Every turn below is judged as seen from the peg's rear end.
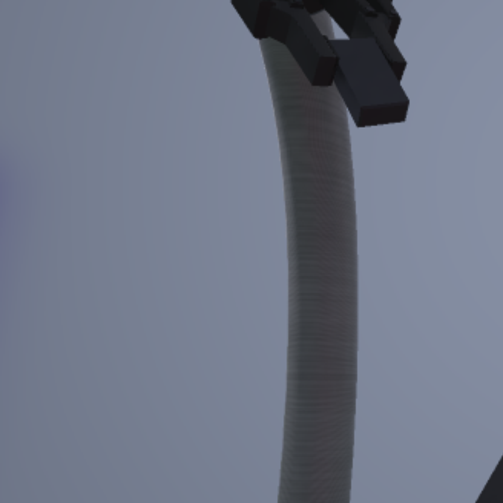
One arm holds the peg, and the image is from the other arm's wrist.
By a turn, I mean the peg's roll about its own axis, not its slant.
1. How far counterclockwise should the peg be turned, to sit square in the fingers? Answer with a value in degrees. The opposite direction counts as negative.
10
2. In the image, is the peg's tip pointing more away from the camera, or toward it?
toward
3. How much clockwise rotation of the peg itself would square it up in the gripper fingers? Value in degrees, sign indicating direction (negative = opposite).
-10
